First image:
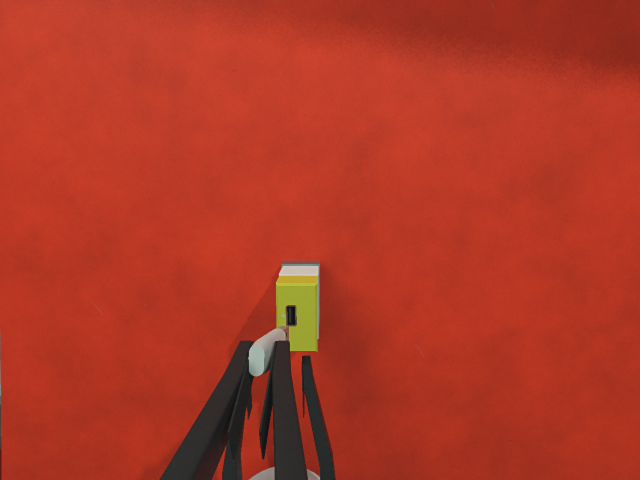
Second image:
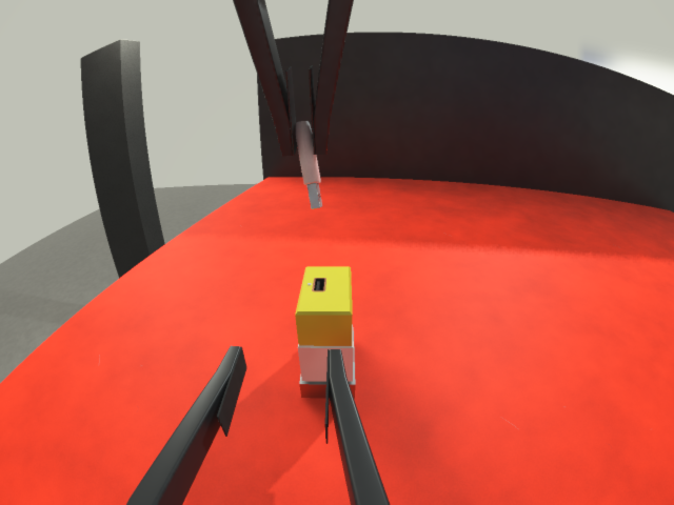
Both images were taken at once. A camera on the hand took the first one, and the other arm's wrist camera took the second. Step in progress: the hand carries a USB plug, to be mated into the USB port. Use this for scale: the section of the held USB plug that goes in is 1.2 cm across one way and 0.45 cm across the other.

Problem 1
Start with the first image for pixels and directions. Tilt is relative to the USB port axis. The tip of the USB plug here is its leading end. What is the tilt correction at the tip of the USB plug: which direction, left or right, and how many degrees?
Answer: Left, 12°
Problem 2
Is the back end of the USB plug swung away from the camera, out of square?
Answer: No
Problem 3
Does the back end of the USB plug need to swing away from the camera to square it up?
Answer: Yes
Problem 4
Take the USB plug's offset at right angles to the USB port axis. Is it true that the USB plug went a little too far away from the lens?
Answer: No
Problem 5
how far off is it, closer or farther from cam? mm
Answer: closer, 4 mm
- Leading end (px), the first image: (284, 337)
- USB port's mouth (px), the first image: (291, 315)
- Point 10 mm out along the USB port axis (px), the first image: (289, 322)
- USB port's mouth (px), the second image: (319, 284)
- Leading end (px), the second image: (317, 207)
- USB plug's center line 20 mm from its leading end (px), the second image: (309, 167)
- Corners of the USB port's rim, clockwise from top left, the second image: (315, 278), (324, 278), (323, 290), (313, 290)
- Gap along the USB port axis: 40 mm
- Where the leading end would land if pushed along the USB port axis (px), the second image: (320, 280)
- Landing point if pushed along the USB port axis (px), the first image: (291, 309)
